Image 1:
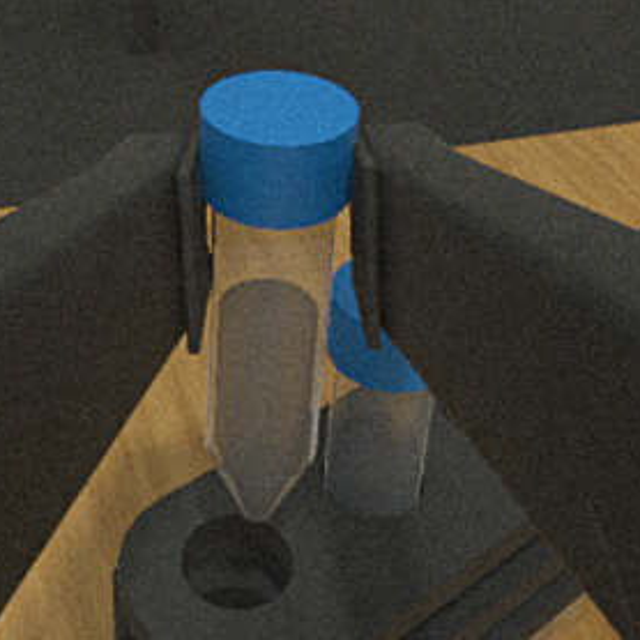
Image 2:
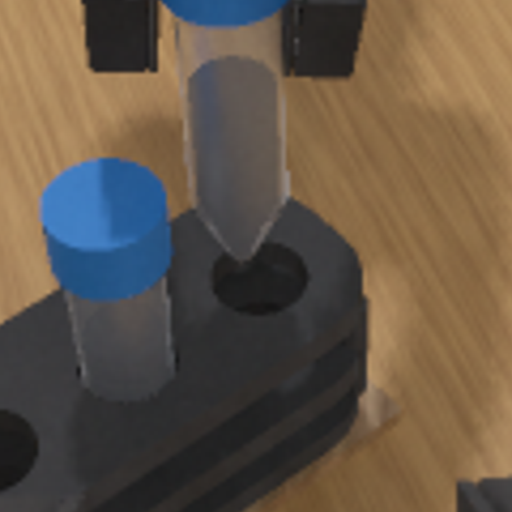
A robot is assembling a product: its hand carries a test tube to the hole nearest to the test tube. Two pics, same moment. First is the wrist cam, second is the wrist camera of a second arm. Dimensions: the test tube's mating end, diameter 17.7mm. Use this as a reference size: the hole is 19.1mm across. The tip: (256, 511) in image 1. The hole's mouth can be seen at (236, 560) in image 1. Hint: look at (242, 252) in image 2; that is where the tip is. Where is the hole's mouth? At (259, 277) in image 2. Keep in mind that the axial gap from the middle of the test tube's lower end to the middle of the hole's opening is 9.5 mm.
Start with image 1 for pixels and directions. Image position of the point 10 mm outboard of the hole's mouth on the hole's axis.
(238, 518)
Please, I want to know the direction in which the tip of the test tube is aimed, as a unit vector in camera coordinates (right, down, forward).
[-0.02, 0.89, 0.45]
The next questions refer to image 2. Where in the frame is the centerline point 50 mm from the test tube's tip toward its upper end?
(229, 50)
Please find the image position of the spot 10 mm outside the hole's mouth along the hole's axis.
(257, 242)
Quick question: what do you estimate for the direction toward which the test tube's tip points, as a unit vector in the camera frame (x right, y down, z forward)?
[0.07, 0.58, 0.81]
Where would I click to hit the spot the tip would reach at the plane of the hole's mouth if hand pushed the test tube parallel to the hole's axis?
(243, 285)
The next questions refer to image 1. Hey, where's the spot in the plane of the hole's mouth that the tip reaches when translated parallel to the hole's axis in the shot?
(254, 550)
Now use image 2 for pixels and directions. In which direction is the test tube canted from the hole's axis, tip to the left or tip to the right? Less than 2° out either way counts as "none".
none
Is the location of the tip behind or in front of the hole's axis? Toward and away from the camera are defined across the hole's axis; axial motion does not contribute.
in front
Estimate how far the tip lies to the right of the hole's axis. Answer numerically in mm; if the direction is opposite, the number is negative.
-3.0
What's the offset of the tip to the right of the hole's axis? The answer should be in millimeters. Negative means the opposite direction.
-3.0
